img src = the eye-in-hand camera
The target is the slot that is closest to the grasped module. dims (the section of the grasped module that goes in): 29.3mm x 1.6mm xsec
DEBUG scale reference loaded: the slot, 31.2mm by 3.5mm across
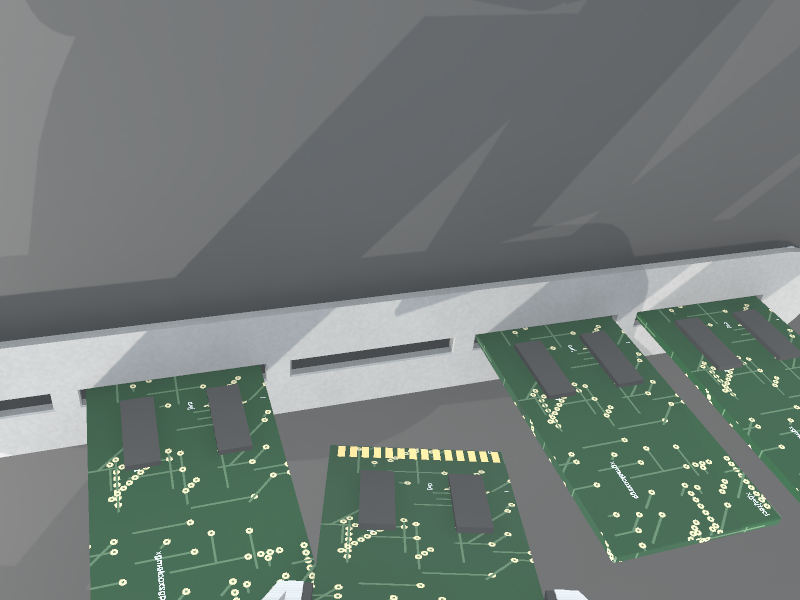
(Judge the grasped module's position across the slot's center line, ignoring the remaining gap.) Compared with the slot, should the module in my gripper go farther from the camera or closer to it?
It should go closer to the camera.
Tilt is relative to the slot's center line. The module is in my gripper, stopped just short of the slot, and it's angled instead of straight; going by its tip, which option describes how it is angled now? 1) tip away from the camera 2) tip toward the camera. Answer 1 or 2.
1
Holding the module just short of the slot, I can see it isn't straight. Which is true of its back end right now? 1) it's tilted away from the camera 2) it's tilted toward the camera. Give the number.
2
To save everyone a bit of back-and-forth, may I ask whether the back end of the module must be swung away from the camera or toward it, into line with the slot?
Away
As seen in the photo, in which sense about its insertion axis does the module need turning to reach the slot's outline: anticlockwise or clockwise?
anticlockwise
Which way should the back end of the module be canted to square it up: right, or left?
It should be canted right.
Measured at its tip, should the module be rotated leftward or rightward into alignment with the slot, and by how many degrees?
Leftward, 9°
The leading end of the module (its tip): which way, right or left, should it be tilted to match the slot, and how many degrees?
Left, 9°
